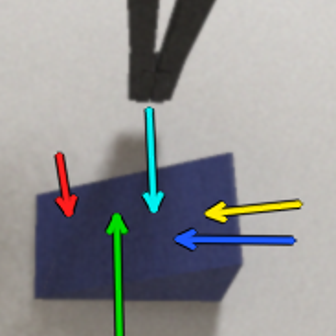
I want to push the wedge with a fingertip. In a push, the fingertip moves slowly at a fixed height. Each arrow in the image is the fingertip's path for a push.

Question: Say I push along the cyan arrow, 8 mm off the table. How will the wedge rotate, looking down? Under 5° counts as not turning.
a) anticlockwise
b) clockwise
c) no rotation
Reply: c

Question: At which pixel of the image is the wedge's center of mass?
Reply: [156, 234]

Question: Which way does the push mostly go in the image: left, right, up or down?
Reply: down

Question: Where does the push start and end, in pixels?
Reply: From [149, 110] to [153, 209]
